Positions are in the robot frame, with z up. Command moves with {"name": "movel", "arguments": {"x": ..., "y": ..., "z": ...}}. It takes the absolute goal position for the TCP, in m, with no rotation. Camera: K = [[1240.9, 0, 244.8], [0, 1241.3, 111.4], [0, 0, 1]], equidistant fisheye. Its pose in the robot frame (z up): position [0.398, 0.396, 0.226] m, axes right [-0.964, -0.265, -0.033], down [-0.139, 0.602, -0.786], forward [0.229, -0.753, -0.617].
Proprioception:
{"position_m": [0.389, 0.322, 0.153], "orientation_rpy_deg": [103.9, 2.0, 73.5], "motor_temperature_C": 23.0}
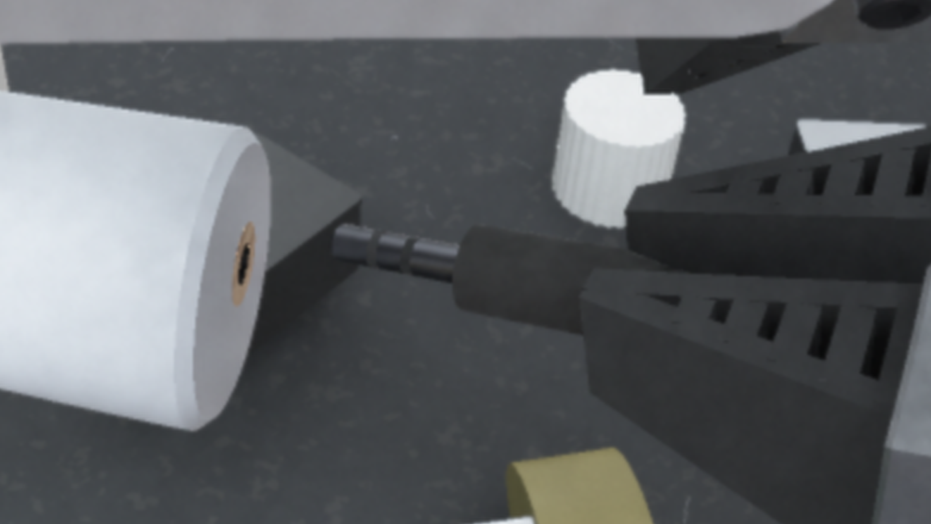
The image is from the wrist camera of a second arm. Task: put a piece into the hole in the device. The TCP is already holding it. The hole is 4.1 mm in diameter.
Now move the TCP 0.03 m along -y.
{"name": "movel", "arguments": {"x": 0.389, "y": 0.292, "z": 0.153}}
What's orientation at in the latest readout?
[103.9, 2.0, 73.5]
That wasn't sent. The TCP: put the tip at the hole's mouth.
{"name": "movel", "arguments": {"x": 0.397, "y": 0.326, "z": 0.152}}
